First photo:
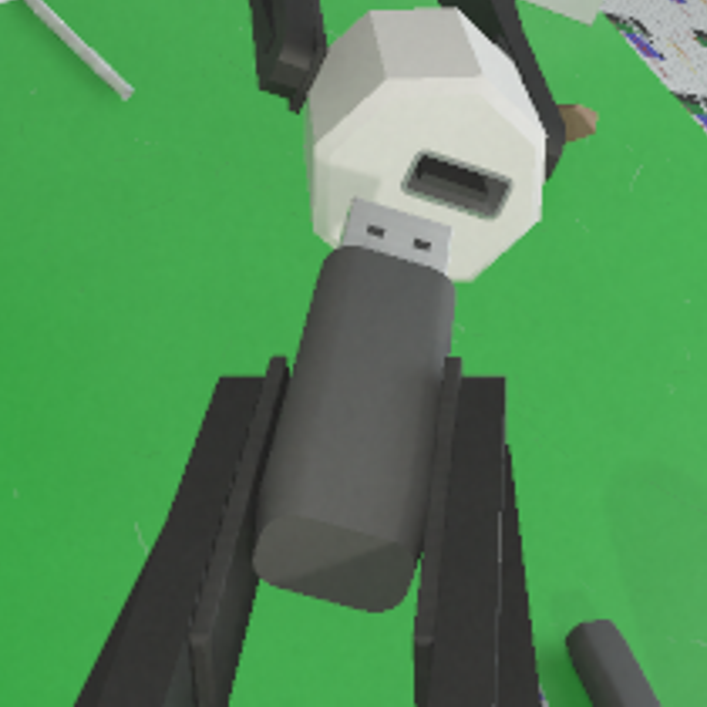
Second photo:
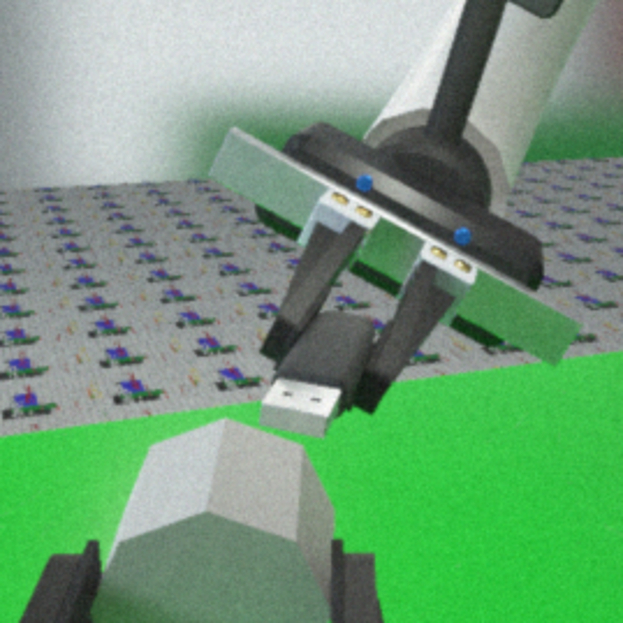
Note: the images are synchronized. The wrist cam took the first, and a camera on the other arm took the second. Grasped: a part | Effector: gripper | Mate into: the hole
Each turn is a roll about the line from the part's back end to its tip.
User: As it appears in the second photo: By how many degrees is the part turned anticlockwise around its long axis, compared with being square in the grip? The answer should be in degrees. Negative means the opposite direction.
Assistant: 19.1
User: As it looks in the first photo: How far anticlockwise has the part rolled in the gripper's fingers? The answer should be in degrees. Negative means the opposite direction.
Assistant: -19.1
